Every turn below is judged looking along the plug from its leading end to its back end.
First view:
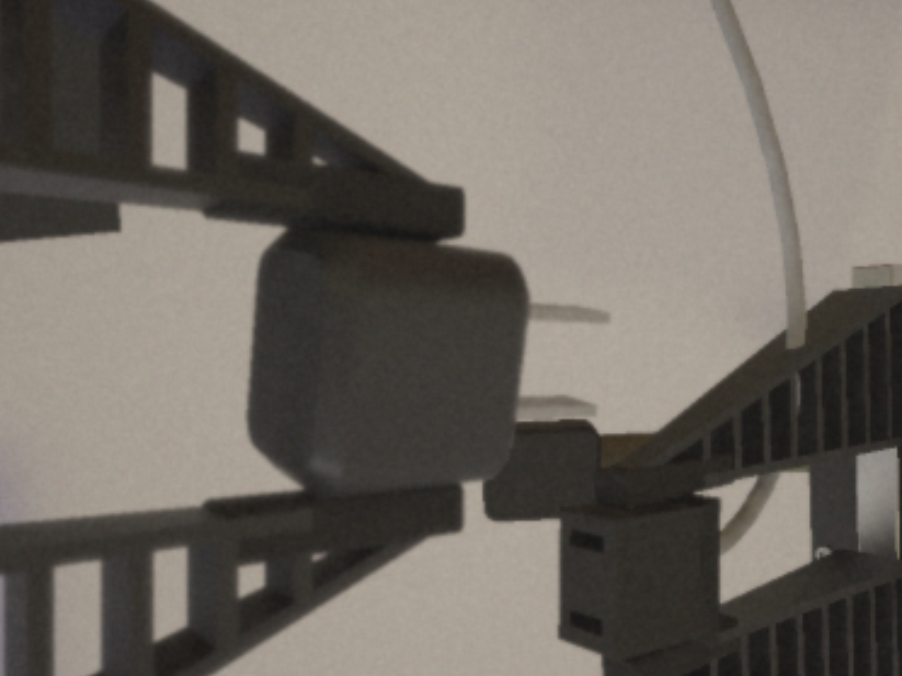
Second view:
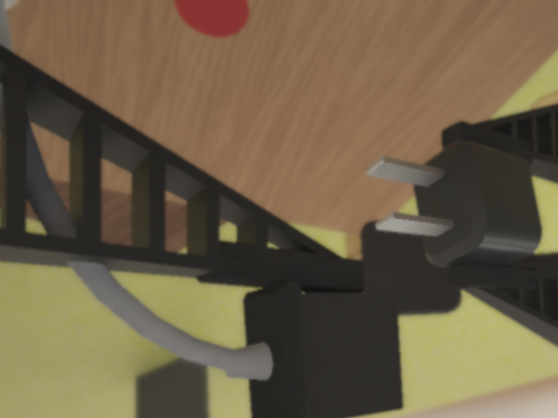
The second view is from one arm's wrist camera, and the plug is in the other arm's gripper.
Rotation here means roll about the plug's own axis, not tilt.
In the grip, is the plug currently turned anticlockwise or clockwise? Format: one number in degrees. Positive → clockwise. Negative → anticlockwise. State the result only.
-11
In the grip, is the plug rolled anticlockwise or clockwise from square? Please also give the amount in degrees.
anticlockwise, 11 degrees
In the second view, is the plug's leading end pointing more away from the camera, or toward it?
toward
